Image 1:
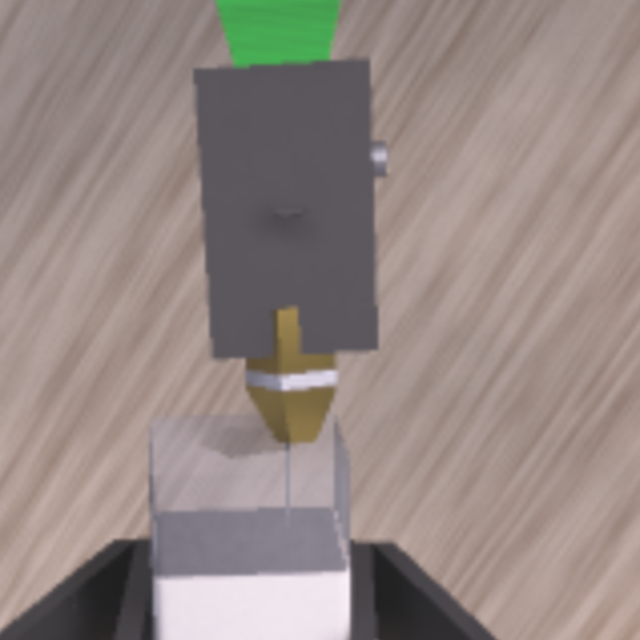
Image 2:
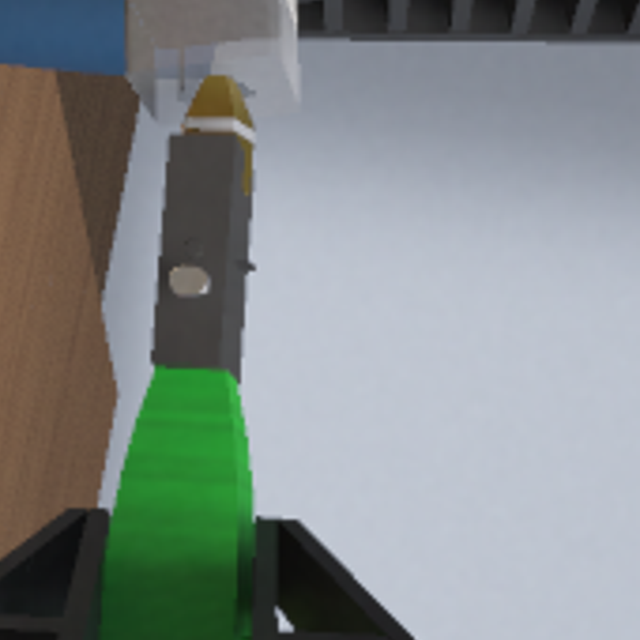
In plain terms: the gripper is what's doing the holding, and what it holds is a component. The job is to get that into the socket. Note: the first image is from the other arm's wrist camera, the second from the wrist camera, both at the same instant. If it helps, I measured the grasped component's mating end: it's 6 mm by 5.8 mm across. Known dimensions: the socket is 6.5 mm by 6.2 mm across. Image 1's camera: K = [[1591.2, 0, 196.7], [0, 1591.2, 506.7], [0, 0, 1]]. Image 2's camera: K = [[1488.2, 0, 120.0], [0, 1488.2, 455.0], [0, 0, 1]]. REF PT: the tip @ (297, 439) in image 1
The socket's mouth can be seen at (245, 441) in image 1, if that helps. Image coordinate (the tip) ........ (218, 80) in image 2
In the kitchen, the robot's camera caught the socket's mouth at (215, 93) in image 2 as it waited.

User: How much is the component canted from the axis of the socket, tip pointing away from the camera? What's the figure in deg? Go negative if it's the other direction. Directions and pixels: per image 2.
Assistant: -3
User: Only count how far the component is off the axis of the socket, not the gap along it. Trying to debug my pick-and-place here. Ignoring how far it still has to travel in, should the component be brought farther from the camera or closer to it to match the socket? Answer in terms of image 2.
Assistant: Farther
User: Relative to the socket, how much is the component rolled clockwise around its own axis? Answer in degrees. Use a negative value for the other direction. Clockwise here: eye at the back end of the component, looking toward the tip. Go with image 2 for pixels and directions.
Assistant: 2
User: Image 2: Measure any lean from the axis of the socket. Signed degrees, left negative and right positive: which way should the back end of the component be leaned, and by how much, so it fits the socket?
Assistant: +6°
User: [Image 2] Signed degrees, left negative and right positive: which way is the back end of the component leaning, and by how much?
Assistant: -6°
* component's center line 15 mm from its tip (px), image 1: (286, 208)
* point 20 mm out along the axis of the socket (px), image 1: (240, 134)
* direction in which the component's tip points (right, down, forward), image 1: [0.06, 0.97, 0.25]
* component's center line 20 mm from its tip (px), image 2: (200, 326)
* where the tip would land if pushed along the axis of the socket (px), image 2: (218, 76)
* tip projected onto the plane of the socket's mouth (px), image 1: (297, 444)
